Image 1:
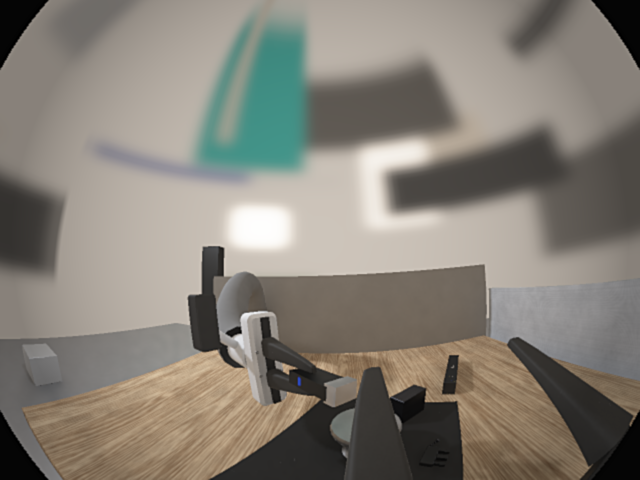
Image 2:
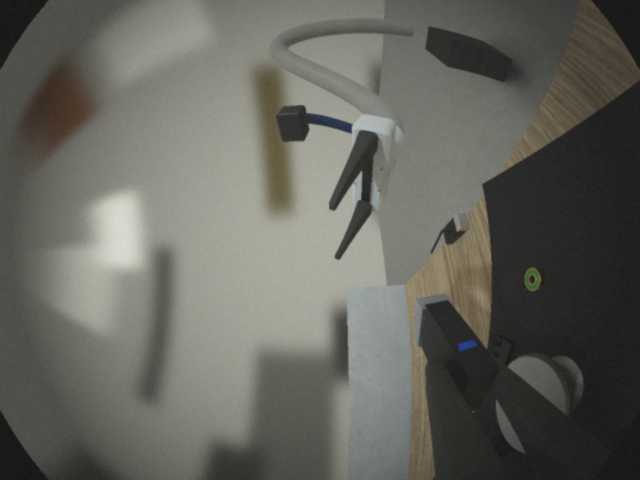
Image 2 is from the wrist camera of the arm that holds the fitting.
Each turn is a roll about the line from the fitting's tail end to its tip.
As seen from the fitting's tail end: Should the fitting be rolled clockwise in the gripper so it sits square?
Yes
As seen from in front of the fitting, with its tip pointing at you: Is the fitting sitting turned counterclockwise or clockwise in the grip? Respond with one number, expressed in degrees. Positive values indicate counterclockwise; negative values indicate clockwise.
-8
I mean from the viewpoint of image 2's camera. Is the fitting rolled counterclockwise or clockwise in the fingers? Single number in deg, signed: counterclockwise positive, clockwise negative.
8
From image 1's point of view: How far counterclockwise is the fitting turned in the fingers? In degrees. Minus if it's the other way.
-8
